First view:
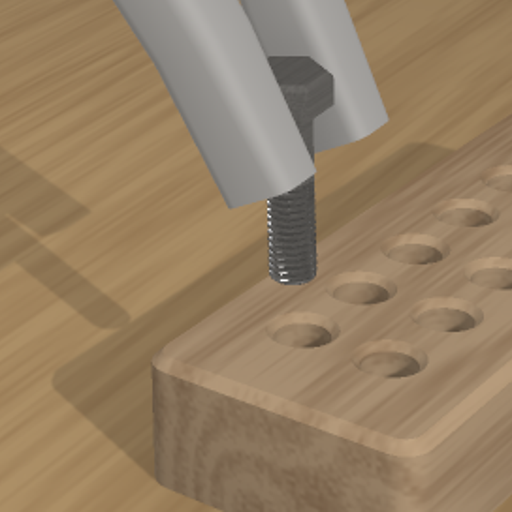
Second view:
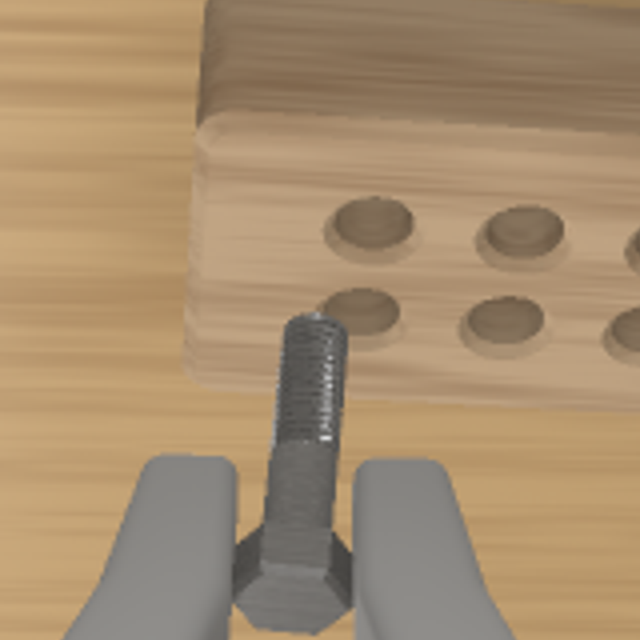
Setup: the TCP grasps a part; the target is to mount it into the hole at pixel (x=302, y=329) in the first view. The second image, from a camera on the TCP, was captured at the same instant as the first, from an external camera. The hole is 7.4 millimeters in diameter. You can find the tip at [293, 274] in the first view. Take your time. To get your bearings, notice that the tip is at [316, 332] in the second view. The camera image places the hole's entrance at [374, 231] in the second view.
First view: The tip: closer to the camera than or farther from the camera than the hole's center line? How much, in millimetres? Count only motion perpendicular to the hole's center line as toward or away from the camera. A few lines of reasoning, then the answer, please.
The first view: tip at [293, 274], hole at [302, 329]
The second view: tip at [316, 332], hole at [374, 231]
Let g be the gap along the axis, d the offset away from the first view's camera, and s the offset to the right in the first view
s ≈ -1.2 mm
In the first view it looks 6.8 mm out along the axis: 0.88 g + 0.48 d = 6.8
In the second view it looks -5.3 mm across the axis (right is positive): 0.89 d + 0.46 s = -5.3
Solving: g = 10.6 mm, d = -5.3 mm
Final answer: 5.3 mm closer

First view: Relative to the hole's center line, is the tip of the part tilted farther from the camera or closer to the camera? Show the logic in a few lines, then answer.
Tip at [293, 274]
20 mm back along its center line: [288, 129]
If it were straight, that would be at [293, 124]
The difference has a component of 3.9 px closer to the camera
At about 3.29 px/mm, that's 3.9 / 3.29 = 1.2 mm
Its rear end leans asin(1.2 / 20) = 3° that way, so its tip points farther from the camera
Final answer: Farther
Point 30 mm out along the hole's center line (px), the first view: [303, 112]
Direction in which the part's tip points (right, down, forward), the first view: [0.07, 0.91, 0.41]
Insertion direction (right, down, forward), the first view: [0.04, 0.93, 0.36]
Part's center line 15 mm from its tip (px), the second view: [302, 472]
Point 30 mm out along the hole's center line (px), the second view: [377, 506]
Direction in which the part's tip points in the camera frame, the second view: [0.06, -0.68, 0.73]
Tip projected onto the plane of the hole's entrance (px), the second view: [317, 242]
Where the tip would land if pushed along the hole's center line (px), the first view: [293, 350]
